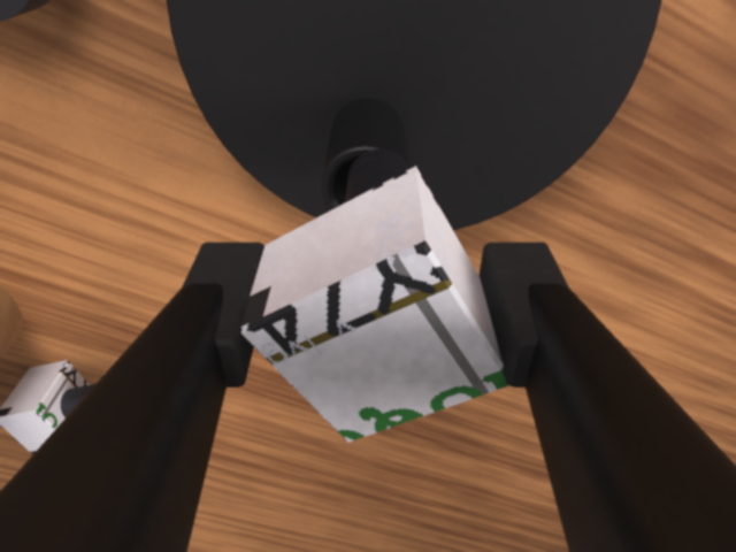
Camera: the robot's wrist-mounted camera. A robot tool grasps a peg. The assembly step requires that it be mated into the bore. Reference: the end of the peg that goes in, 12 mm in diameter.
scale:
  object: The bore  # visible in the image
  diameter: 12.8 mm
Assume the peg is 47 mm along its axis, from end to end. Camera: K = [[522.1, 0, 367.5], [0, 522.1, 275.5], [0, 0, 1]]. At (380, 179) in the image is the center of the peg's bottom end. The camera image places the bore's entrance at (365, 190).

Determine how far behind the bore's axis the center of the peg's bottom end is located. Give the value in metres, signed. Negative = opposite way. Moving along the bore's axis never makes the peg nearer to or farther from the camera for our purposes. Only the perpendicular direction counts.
-0.0030
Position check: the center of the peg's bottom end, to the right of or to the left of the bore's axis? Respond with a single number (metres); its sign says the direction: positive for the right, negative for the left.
0.0027
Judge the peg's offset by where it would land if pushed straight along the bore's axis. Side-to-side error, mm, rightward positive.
2.7 mm
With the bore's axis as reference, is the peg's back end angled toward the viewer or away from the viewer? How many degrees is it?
0.0°
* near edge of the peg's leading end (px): (381, 149)
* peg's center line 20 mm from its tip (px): (380, 236)
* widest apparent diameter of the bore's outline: 66 px
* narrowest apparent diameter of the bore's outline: 59 px
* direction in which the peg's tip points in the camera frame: [0.02, -0.60, 0.80]
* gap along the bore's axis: 0.0014 m
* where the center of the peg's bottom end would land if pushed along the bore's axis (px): (380, 176)
